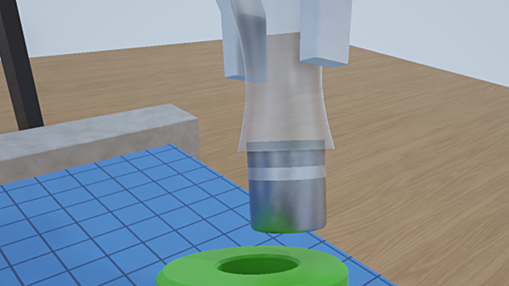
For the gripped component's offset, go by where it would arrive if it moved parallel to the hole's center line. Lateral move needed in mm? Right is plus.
-11 mm

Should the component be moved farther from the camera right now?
No

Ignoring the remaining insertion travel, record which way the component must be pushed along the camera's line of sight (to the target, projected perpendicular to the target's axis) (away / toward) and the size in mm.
Toward, 6 mm

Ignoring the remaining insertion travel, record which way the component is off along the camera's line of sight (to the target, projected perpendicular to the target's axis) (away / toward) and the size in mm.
Away, 6 mm
